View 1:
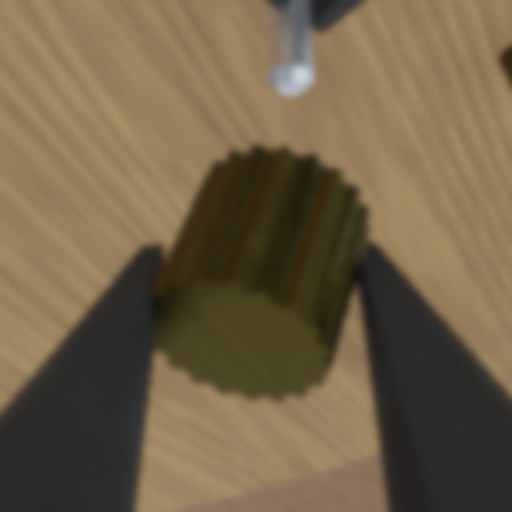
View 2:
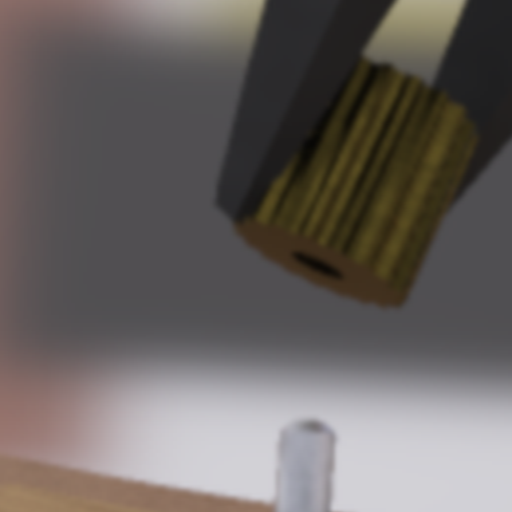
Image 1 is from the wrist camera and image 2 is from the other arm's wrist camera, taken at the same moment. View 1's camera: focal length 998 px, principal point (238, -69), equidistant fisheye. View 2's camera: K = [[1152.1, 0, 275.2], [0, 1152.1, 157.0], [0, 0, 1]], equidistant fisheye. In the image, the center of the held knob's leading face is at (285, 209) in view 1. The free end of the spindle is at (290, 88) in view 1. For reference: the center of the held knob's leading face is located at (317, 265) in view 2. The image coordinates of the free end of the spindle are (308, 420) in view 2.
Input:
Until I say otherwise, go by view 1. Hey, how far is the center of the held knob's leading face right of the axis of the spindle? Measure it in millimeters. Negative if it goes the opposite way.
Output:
-1.0
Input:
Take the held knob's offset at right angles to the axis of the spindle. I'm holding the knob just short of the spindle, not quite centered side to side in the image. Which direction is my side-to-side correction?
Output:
Rightward.
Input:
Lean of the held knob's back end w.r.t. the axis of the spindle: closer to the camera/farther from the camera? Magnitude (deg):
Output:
closer, 15 degrees
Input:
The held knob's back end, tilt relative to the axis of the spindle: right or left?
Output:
left
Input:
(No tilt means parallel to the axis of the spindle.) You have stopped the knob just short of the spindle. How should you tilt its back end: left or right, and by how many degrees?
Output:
Right, 16°
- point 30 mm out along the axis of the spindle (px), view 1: (299, 339)
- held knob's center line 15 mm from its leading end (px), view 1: (244, 319)
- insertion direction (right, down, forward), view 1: [0.00, -0.70, 0.71]
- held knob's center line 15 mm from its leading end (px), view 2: (381, 131)
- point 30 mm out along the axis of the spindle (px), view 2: (328, 109)
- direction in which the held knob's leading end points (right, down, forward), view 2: [-0.43, 0.86, -0.28]
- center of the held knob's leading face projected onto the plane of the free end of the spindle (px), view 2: (307, 421)
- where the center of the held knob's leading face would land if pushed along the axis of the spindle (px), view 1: (281, 94)
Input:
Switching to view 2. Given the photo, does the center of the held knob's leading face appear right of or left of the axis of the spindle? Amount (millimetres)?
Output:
left, 0.1 mm
